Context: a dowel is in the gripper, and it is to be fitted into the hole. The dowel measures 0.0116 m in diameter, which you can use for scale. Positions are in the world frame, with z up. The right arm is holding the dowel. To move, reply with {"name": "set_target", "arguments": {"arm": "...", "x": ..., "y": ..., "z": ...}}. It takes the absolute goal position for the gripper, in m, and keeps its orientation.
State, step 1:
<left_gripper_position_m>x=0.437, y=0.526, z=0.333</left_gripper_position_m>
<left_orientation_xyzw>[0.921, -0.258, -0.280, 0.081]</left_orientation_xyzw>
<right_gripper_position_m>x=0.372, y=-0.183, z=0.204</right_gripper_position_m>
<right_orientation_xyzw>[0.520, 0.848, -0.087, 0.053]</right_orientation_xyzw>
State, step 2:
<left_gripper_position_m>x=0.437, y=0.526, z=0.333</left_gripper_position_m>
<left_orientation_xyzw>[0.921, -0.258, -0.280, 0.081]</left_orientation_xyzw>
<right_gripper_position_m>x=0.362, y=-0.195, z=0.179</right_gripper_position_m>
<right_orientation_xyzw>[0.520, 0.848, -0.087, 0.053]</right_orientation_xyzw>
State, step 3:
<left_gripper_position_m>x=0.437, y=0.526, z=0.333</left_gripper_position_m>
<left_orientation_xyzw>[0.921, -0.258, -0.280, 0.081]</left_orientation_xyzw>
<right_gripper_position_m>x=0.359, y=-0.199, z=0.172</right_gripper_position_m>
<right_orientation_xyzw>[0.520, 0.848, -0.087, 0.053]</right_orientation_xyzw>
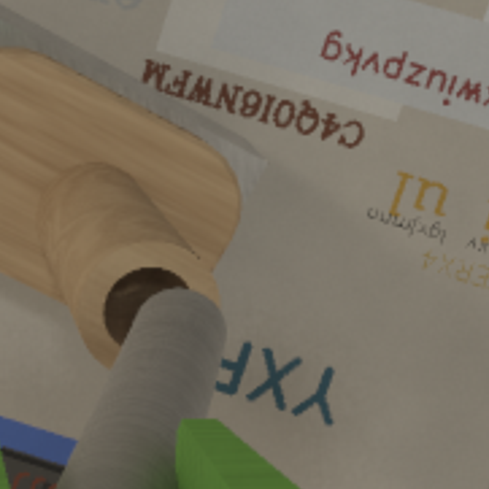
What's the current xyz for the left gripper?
x=0.437, y=0.526, z=0.333
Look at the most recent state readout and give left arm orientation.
[0.921, -0.258, -0.280, 0.081]
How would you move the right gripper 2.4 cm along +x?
{"name": "set_target", "arguments": {"arm": "right", "x": 0.383, "y": -0.199, "z": 0.172}}
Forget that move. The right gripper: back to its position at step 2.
{"name": "set_target", "arguments": {"arm": "right", "x": 0.362, "y": -0.195, "z": 0.179}}
